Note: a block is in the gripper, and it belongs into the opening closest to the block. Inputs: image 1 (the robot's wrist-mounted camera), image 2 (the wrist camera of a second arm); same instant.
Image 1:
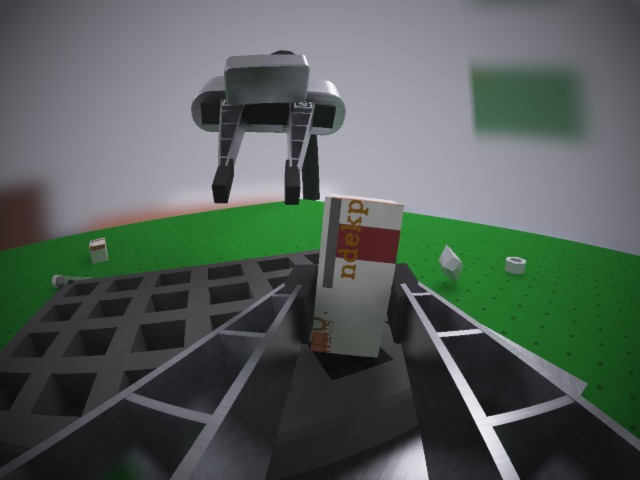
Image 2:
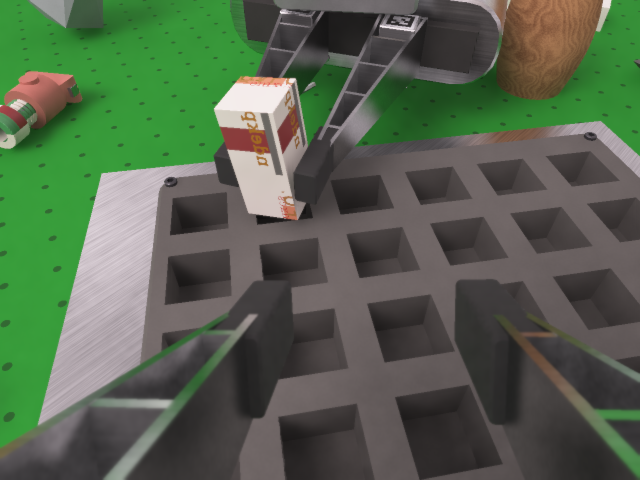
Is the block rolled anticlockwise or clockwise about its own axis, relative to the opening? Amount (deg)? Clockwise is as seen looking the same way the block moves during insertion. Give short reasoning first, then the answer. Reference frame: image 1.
Across its lower end, its midline runs from (314, 334) to (375, 340)
Matched to the opening, that would run from (316, 341) to (370, 333)
So it's rolled about 28° clockwise
Final answer: Clockwise, 28°

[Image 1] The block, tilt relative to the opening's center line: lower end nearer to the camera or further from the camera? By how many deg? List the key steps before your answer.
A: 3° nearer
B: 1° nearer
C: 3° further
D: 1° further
If it were straight, the block would be seen about 56° from end-on
It's seen about 59° from end-on
Its rear end leans 59 - 56 = 3° further from the camera, so its lower end points nearer to the camera
Final answer: A

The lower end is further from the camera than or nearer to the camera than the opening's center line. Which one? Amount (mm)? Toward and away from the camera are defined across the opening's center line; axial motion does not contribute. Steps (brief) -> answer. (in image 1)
Image 1: lower end at (344, 337), opening at (348, 351)
Image 2: lower end at (282, 198), opening at (282, 203)
Let g be the gap along the axis, d the offset away from image 1's camera, and s the offset to the right in image 1
s ≈ -1.3 mm
In image 1 it looks 4.8 mm out along the axis: 0.8 g + 0.6 d = 4.8
In image 2 it looks 1.7 mm out along the axis: 0.76 g - 0.6 d + 0.27 s = 1.7
Solving: g = 4.4 mm, d = 2.1 mm
Final answer: Further, 2.1 mm

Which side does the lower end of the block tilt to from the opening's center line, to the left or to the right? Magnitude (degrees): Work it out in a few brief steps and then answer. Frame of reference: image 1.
Lower end at (344, 337)
30 mm back along its center line: (356, 253)
If it were straight, that would be at (345, 254)
The difference has a component of 11.0 px to the right
At about 3.26 px/mm, that's 11.0 / 3.26 = 3.4 mm
Its rear end leans asin(3.4 / 30) = 7° that way, so its lower end points to the left
Final answer: Left, 7°
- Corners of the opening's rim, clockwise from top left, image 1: (306, 342), (360, 328), (393, 359), (331, 380)
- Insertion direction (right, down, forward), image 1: [0.03, 0.97, 0.25]
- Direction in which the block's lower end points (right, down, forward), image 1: [-0.09, 0.97, 0.20]
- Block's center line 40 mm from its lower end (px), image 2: (260, 112)
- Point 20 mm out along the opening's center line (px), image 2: (278, 163)
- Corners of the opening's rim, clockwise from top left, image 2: (253, 189), (304, 183), (313, 218), (256, 224)
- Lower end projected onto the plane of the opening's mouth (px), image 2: (283, 207)
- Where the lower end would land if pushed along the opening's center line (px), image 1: (344, 347)
